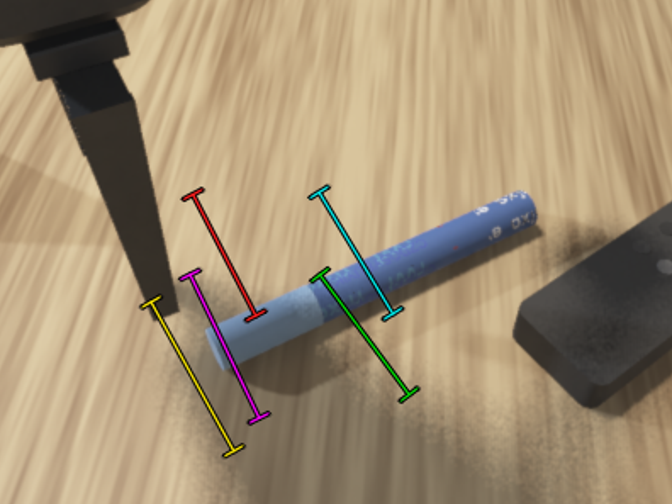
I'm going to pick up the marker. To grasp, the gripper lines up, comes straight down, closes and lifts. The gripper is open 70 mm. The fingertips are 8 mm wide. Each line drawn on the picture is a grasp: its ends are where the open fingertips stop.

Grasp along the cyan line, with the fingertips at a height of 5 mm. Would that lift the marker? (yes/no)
yes
